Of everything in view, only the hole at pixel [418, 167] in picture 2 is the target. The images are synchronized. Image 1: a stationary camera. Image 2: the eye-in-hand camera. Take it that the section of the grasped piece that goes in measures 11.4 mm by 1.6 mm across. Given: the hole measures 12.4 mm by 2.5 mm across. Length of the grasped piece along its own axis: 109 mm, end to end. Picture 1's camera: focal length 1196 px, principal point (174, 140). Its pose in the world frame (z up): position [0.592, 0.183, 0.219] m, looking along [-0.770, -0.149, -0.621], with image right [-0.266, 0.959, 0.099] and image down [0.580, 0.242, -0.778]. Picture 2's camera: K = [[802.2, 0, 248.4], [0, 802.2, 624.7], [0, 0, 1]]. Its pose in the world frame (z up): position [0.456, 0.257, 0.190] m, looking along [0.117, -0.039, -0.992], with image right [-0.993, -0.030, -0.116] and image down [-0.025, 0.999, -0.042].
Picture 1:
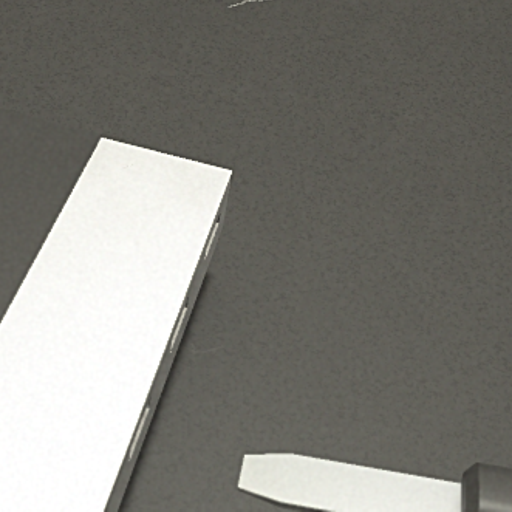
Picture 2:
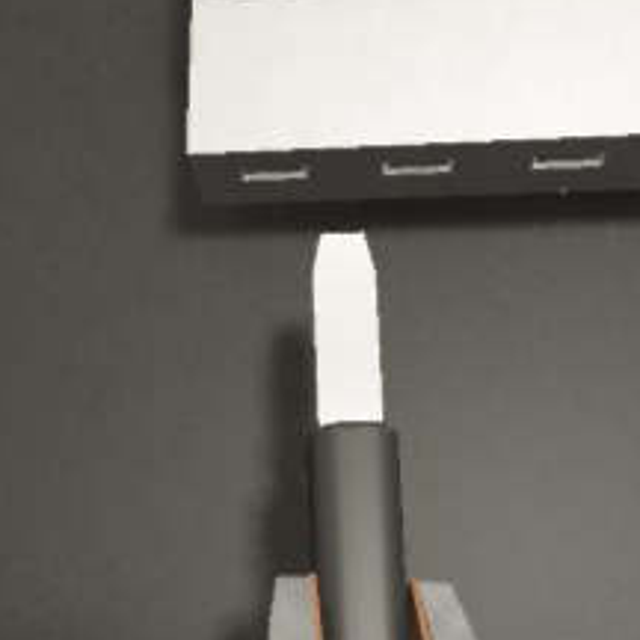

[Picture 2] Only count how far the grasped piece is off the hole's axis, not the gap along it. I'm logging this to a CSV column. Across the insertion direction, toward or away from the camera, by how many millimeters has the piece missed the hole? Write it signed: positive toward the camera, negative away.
16.1
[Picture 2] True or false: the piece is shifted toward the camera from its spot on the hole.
True
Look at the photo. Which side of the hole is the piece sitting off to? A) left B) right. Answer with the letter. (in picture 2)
A
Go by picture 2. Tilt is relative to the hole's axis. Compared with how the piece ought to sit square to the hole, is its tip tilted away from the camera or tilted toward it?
Away from the camera
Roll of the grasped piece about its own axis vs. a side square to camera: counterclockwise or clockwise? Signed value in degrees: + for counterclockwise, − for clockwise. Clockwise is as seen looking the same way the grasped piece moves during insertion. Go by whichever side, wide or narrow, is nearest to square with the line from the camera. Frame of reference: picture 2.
-7
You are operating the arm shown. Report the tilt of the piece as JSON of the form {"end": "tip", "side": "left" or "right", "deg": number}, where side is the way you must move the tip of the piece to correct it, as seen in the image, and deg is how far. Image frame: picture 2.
{"end": "tip", "side": "right", "deg": 4}
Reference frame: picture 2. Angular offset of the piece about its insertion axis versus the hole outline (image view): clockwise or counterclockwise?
clockwise
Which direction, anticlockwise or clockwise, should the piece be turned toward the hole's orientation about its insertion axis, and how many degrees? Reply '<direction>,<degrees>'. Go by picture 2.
anticlockwise,5
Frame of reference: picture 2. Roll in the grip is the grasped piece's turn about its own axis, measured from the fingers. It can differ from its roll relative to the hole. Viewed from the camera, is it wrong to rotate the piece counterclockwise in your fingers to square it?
Yes
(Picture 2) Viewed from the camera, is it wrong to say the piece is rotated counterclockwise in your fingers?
No
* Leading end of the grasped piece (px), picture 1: (241, 472)
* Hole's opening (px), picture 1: (140, 428)
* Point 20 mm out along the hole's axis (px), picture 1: (237, 456)
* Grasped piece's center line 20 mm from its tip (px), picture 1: (353, 492)
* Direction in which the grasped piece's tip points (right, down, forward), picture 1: [-0.98, -0.14, 0.15]
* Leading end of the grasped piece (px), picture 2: (341, 235)
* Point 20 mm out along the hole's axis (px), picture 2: (416, 262)
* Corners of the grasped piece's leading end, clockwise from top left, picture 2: (321, 234), (362, 233), (362, 235), (321, 237)
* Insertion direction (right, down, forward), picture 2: [0.03, -1.00, 0.04]
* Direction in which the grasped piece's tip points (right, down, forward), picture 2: [-0.03, -0.99, 0.13]
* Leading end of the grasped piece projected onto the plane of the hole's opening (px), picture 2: (344, 120)
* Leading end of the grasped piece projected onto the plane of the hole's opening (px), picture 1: (123, 437)
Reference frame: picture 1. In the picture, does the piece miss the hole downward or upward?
It misses downward in the picture.
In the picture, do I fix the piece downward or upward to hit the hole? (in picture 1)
Fix it upward in the picture.
